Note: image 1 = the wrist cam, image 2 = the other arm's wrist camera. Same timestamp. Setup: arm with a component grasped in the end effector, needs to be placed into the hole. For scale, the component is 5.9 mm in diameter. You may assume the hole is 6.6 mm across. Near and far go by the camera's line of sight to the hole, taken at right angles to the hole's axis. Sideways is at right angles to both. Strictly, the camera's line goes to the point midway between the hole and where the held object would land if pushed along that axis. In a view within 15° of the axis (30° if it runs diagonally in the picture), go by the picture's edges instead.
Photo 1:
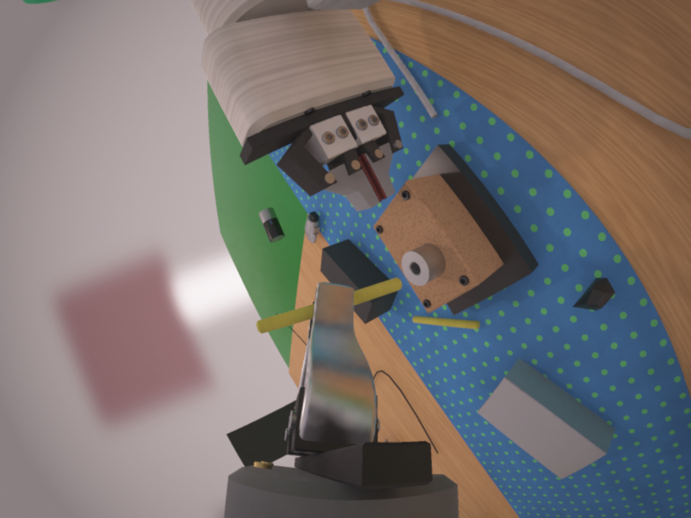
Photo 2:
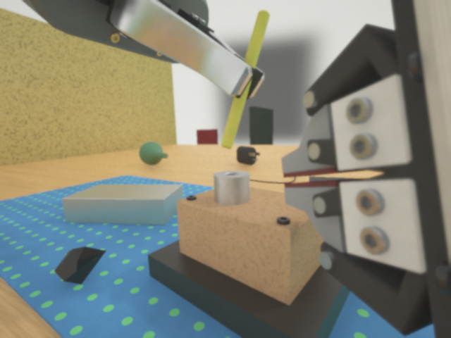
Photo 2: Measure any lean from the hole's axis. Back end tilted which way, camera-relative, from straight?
Away from the camera.
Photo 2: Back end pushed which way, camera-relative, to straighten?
Toward the camera.
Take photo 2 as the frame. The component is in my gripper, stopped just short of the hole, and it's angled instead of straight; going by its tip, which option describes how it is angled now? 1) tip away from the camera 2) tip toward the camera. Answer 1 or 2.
2
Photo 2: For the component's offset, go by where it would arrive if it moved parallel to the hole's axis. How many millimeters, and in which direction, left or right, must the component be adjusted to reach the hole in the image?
2.5 mm, right
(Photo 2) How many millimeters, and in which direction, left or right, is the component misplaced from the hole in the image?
2.5 mm, left
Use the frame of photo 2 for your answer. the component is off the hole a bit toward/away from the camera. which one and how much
away, 1.1 mm
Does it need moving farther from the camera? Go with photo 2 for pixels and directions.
No.
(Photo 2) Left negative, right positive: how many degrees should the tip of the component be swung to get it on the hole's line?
18°
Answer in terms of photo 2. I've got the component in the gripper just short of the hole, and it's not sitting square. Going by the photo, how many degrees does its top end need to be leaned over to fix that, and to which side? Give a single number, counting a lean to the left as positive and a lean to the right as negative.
18°
